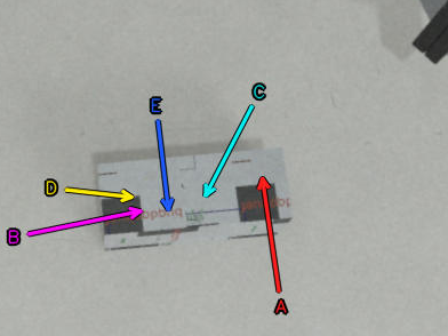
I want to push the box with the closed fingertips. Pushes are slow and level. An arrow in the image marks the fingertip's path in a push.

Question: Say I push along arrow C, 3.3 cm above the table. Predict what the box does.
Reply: It slides, and turns clockwise by about 30° (seen from above).

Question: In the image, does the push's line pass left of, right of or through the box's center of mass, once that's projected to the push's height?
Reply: Right of it

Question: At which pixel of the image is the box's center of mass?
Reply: [190, 200]

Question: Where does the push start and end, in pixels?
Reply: From [251, 106] to [205, 195]
